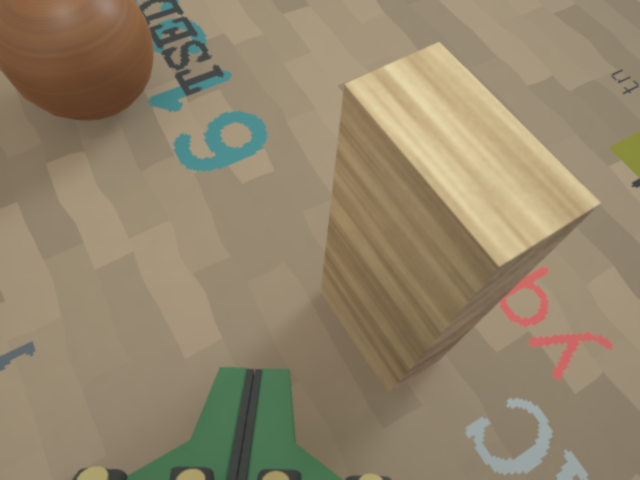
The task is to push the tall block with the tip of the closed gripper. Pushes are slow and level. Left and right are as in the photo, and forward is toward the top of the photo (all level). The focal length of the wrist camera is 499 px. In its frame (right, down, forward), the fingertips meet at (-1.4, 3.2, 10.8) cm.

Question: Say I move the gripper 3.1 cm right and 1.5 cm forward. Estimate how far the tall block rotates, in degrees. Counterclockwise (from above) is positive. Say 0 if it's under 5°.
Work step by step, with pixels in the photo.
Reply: The push goes from (255, 388) to (394, 324).
In the photo, it goes mostly right.
The center of mass is at (407, 264). Projected to the push's height, it's at (386, 308).
The push's line passes below the center of mass.
Pushing right, below the center of mass, turns it counterclockwise.
Answer: 48

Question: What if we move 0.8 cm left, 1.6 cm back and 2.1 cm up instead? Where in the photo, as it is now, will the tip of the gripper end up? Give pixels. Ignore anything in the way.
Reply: (192, 461)
